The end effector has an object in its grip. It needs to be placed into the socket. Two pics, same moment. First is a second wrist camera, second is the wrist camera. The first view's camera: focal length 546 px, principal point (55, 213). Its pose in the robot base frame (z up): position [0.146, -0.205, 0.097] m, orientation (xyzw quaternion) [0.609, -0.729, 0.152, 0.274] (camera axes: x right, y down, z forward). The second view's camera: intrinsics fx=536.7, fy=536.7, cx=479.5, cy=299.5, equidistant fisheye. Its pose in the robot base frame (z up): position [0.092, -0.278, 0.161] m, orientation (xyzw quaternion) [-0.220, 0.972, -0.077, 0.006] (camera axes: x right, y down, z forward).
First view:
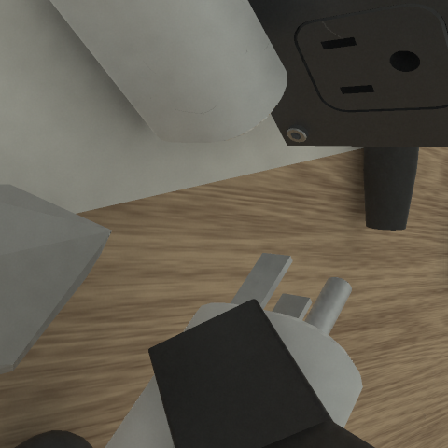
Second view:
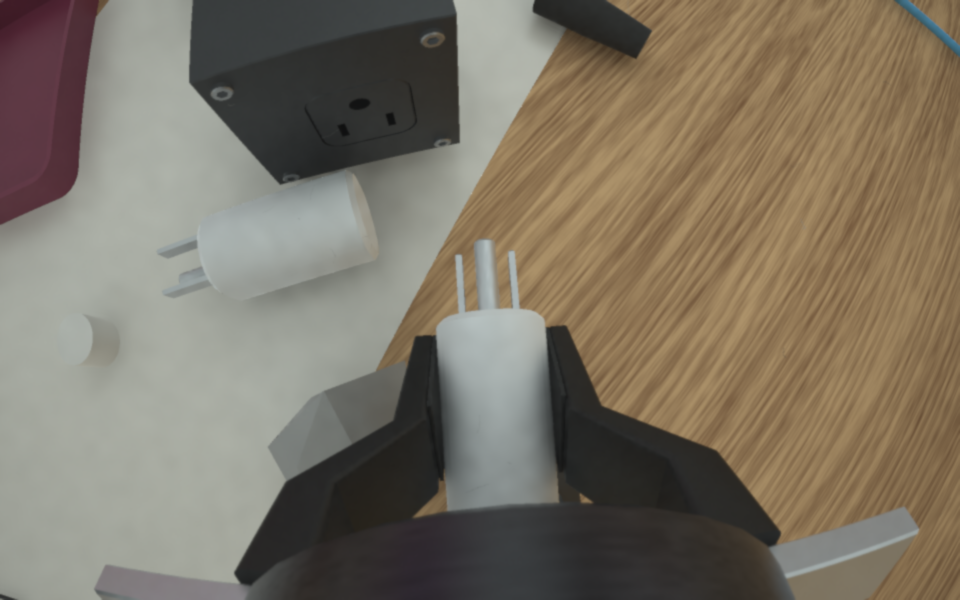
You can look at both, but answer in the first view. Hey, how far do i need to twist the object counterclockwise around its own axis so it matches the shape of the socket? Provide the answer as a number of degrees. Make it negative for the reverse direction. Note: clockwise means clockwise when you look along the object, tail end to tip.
-2
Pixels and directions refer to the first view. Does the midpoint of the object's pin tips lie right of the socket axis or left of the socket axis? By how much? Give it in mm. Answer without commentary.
9.4 mm right
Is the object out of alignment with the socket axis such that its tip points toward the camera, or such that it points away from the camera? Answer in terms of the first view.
away
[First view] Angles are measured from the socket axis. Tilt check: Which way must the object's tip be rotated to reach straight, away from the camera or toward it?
The tip must be rotated 9° toward the camera.
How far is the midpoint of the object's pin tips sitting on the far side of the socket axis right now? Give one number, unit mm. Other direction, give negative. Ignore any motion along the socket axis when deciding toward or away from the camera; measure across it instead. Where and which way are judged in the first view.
20.4
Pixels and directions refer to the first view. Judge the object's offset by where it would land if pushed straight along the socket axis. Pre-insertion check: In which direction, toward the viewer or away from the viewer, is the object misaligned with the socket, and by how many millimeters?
Away from the viewer, 20.4 mm
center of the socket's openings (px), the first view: (373, 64)
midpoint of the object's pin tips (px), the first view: (311, 279)
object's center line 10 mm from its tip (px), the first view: (290, 315)
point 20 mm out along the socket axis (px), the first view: (332, 135)
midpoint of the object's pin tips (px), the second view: (484, 249)
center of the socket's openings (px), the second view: (363, 115)
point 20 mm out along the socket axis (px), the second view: (375, 186)
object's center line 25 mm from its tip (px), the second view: (492, 354)
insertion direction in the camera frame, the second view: [-0.22, -0.96, 0.14]
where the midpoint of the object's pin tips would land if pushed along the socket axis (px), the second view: (450, 103)
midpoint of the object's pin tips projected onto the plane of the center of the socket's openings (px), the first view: (385, 140)
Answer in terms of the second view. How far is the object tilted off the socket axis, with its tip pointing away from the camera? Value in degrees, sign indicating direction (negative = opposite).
4
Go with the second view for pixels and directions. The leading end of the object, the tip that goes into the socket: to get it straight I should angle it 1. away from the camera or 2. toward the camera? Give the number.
2
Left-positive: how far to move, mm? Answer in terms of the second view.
22.2 mm
